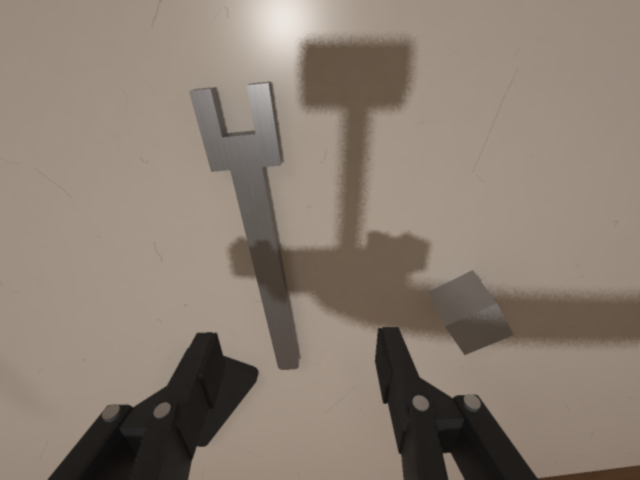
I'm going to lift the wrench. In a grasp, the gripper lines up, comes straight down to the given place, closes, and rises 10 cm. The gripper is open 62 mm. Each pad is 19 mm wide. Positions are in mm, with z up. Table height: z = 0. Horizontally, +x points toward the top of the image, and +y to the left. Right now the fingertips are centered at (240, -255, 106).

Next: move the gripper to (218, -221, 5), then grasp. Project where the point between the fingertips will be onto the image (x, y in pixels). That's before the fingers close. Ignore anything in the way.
(258, 254)

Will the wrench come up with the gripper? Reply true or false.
true
